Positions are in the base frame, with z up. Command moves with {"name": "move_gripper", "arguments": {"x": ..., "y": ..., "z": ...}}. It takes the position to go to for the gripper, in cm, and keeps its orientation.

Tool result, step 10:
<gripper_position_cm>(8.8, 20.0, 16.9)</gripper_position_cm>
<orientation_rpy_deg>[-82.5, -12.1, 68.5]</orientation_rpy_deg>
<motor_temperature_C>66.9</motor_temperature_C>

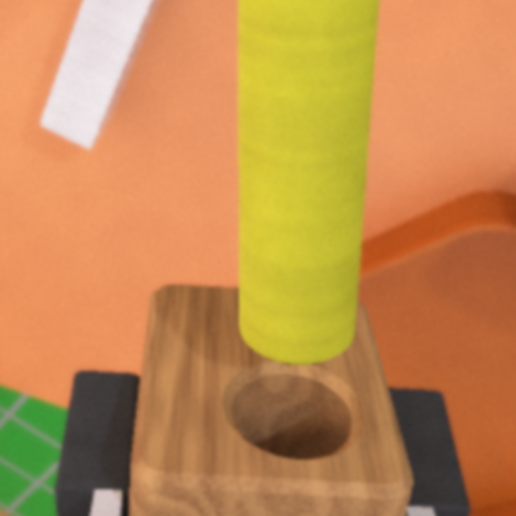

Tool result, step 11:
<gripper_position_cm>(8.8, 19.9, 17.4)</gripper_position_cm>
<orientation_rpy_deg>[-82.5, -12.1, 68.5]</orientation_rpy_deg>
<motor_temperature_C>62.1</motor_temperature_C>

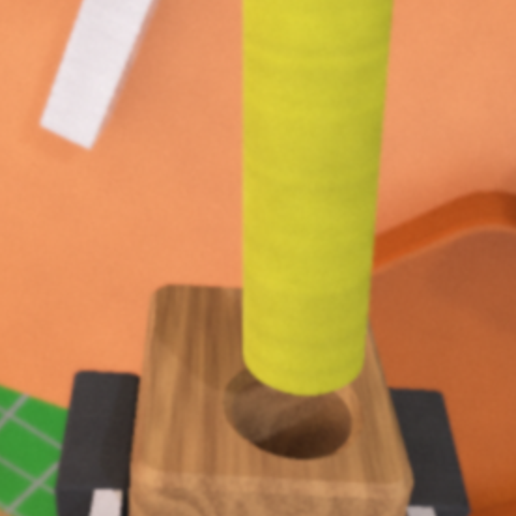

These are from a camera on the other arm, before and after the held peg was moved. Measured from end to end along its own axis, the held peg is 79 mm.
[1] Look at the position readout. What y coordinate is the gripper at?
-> 19.9

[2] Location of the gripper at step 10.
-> (8.8, 20.0, 16.9)
